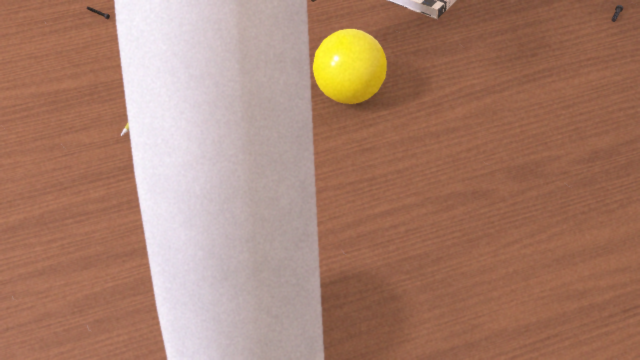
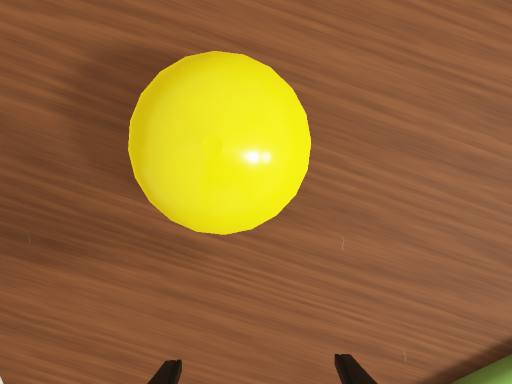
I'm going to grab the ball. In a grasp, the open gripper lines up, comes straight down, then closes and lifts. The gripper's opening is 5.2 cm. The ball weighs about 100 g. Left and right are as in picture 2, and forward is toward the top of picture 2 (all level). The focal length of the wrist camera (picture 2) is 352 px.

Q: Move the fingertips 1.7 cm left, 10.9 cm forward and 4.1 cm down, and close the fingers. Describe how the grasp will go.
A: A finger catches its edge, and pushes it aside.

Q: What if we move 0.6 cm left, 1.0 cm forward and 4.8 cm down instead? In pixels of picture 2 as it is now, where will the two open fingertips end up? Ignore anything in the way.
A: (188, 282) and (298, 278)
